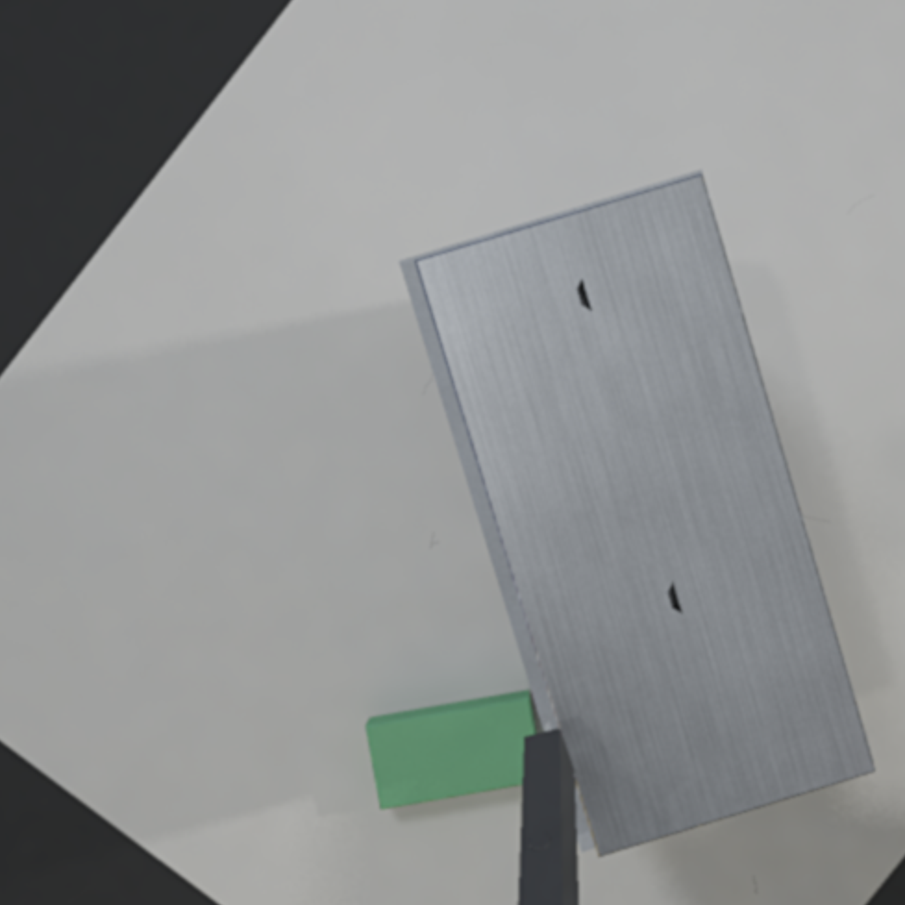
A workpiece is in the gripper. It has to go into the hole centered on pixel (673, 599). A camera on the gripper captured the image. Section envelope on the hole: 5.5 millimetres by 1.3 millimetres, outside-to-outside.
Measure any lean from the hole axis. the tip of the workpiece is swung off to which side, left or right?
right

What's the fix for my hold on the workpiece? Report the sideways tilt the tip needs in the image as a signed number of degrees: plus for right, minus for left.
-2°

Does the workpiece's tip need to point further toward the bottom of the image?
Yes

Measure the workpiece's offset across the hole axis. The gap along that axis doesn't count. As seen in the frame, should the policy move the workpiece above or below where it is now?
Above

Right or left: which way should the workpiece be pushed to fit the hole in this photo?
It should be pushed to the right.
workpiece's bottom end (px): x=549, y=726
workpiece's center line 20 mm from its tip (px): x=549, y=796

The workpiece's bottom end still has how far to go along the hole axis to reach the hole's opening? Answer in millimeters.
Hard to tell from nearly end-on: about 0 to 10 mm. A look from the side would help.
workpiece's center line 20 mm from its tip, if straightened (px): x=553, y=757
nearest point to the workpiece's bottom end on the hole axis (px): x=674, y=600
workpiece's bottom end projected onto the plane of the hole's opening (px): x=549, y=724
